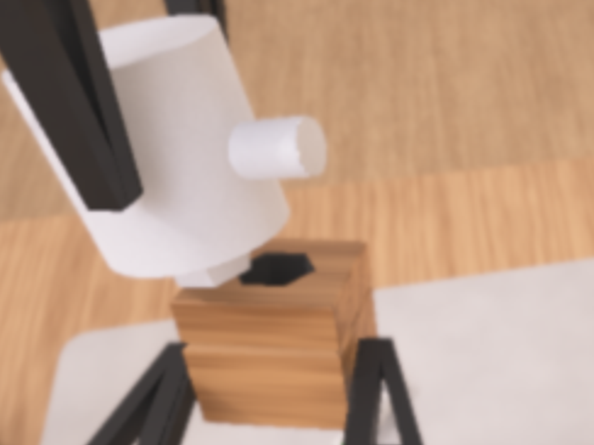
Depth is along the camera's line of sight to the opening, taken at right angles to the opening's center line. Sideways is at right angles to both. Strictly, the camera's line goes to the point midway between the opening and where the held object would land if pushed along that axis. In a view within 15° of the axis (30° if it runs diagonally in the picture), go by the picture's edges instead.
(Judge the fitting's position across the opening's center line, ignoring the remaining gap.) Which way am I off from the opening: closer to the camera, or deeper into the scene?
Closer to the camera.
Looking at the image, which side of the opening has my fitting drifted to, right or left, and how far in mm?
Left, 8.3 mm
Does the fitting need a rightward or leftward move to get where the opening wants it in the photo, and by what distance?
Rightward, 8.3 mm
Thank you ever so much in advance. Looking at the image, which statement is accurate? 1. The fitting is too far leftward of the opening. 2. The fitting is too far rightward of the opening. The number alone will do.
1
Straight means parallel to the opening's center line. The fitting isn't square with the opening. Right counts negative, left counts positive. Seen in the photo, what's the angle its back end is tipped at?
11°
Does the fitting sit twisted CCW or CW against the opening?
It sits twisted 10° CW.
